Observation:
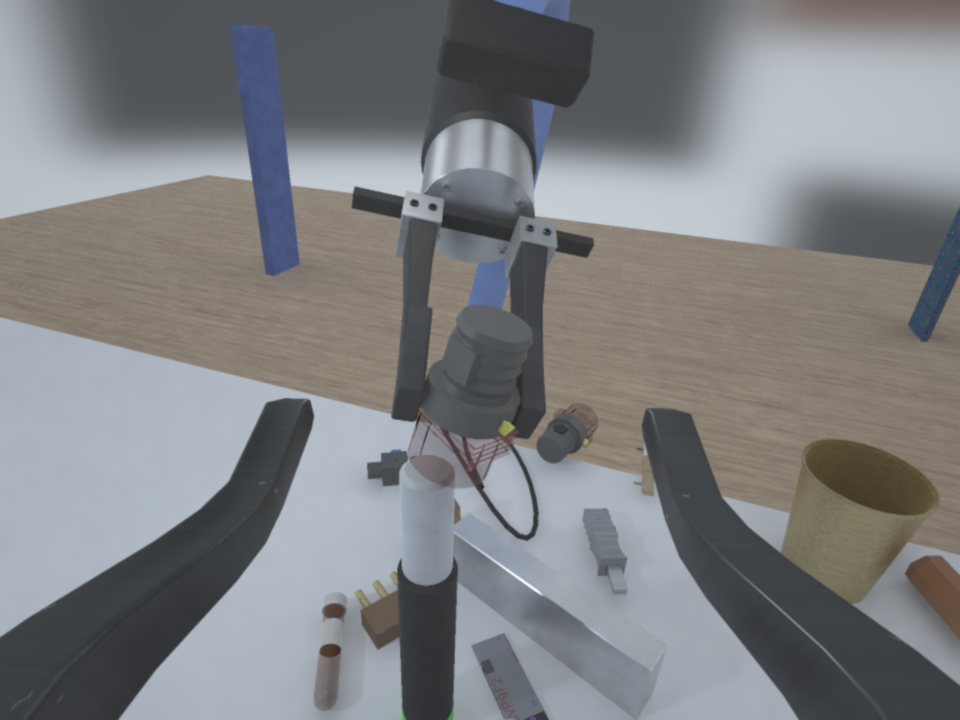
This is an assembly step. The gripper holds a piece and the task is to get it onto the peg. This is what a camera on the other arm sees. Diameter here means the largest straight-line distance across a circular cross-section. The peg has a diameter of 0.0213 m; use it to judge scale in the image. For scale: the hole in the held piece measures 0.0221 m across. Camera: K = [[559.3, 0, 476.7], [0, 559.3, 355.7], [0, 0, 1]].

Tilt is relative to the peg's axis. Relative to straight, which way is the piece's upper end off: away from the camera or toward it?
Its upper end is off toward the camera.
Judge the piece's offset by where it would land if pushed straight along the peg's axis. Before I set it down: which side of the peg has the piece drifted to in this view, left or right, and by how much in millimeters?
Right, 8.0 millimeters
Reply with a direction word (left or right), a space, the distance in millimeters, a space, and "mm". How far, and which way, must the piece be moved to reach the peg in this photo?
left 8.0 mm
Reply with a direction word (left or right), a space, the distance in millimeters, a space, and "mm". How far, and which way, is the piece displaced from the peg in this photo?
right 8.0 mm
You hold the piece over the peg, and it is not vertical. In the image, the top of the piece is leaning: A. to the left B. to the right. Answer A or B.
B
